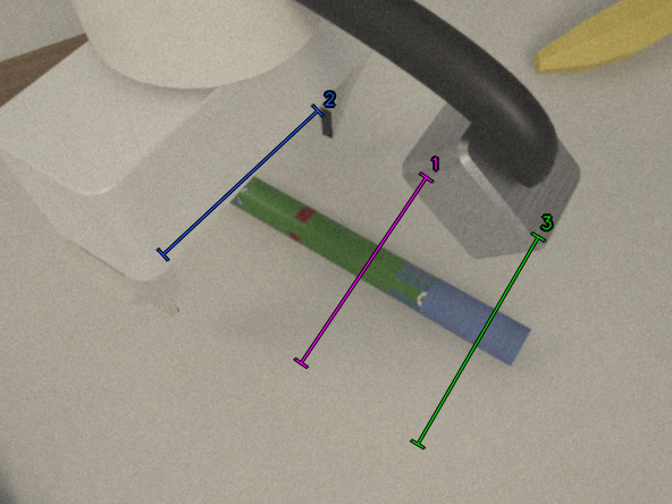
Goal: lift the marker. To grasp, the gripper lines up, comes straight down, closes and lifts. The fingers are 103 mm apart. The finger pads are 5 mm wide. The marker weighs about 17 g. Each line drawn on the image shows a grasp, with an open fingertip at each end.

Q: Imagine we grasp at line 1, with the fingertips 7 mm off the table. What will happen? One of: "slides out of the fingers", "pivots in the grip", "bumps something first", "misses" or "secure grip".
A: secure grip
